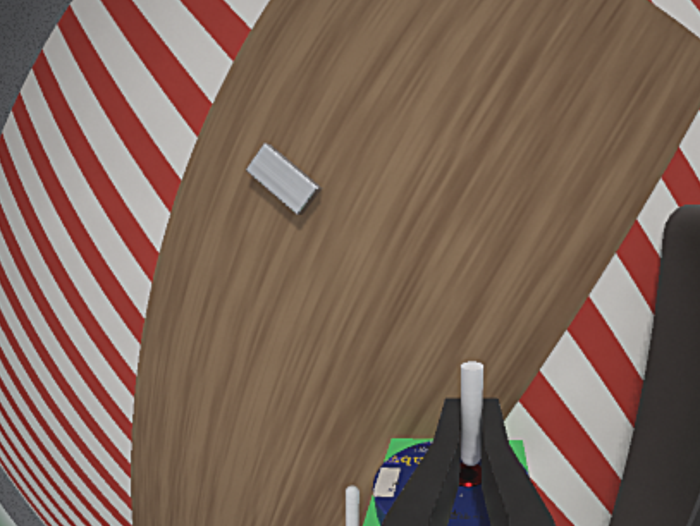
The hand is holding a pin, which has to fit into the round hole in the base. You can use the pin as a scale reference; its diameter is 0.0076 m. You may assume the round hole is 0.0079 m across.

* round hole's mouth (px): (467, 472)
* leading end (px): (470, 463)
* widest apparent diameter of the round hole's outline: 20 px
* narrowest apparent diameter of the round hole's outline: 12 px
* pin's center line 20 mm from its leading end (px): (471, 419)
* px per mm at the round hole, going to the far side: 1.5
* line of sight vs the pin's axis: 54°
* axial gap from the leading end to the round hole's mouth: 5 mm
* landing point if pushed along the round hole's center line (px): (470, 473)

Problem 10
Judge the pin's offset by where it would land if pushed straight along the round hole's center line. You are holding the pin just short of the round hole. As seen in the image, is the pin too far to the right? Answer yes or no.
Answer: Yes

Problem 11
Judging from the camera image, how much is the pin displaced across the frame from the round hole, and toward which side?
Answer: 1 mm toward the right
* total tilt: 0°
